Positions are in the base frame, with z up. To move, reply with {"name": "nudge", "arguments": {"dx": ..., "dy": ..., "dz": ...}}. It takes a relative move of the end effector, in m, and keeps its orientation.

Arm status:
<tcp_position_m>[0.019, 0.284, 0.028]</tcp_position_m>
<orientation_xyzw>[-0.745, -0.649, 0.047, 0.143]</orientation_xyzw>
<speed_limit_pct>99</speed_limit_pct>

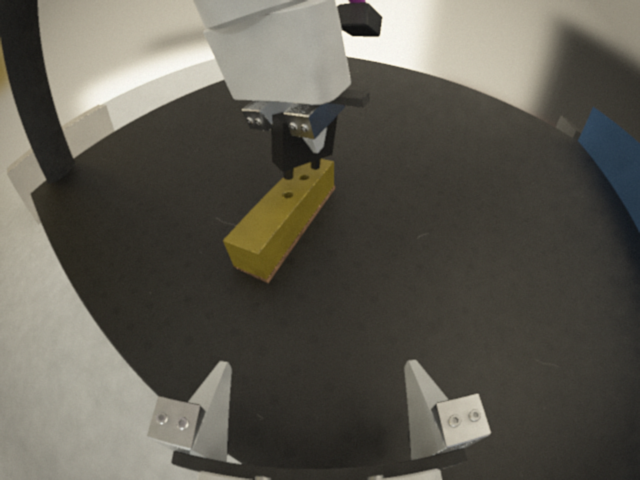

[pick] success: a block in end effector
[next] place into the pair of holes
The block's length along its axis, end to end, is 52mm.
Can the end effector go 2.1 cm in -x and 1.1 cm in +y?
{"name": "nudge", "arguments": {"dx": -0.021, "dy": 0.011, "dz": 0.000}}
